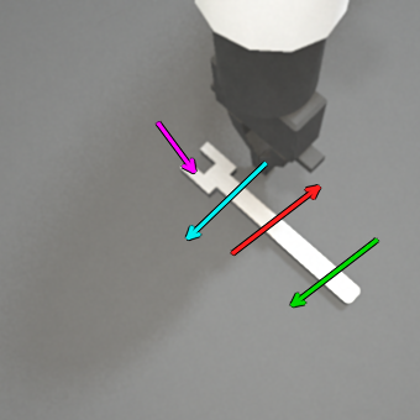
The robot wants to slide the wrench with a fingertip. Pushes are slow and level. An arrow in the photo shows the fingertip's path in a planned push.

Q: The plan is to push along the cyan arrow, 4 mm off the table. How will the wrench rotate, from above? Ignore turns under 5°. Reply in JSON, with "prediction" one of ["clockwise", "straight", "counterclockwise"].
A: {"prediction": "counterclockwise"}
